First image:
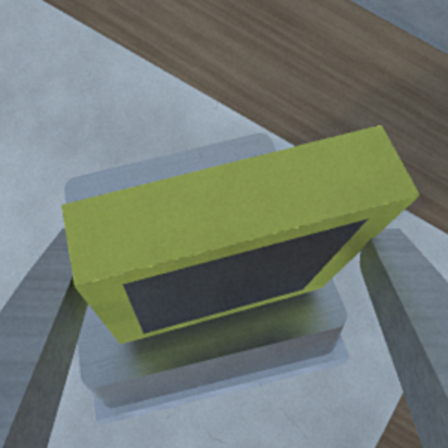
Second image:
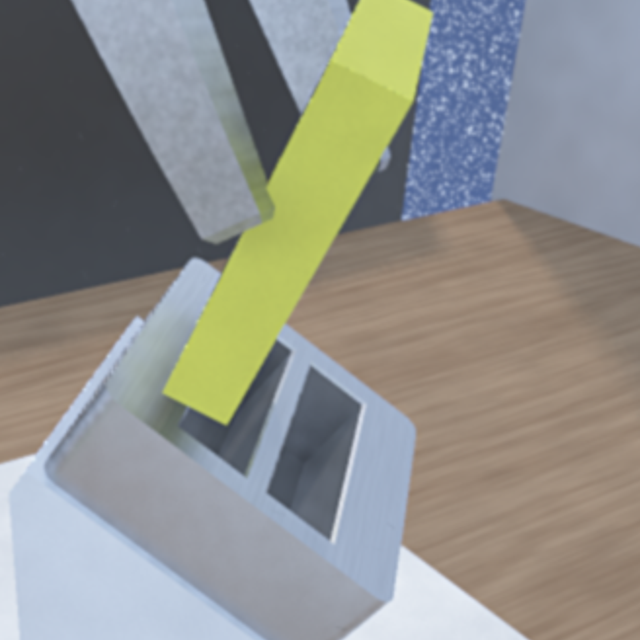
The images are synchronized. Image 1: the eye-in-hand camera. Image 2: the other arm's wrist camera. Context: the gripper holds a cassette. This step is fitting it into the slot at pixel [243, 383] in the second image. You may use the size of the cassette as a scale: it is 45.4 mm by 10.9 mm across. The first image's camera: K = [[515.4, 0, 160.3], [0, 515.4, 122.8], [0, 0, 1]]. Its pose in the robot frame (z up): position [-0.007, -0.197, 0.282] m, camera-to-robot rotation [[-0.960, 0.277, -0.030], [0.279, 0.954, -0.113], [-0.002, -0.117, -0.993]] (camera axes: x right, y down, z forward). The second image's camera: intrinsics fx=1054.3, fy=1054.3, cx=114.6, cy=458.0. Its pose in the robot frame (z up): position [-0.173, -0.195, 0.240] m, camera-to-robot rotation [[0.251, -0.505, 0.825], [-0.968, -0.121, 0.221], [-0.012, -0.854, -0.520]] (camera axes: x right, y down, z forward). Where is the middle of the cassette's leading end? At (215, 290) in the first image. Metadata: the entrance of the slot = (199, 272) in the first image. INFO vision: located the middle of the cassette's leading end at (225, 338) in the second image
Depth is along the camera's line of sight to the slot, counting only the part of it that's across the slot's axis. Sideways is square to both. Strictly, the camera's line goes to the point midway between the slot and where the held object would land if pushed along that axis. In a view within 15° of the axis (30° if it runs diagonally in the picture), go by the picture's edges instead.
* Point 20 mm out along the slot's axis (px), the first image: (192, 232)
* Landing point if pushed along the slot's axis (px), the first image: (216, 300)
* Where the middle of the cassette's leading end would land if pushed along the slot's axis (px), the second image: (205, 362)
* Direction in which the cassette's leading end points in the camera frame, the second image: [-0.35, 0.70, 0.63]

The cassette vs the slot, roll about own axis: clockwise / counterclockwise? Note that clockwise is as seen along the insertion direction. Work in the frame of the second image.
Counterclockwise

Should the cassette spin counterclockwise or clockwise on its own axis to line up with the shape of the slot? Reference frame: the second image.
Clockwise
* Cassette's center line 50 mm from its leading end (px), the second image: (374, 60)

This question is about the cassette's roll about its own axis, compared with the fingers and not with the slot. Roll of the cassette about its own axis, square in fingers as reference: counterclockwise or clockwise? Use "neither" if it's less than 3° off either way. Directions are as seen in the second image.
Counterclockwise
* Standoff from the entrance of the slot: 5.8 mm
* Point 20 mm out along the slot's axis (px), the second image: (316, 301)
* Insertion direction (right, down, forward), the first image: [0.13, 0.64, 0.76]

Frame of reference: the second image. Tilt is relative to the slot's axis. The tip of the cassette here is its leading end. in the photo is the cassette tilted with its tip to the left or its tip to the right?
right

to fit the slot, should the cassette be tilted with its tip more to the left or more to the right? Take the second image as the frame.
left
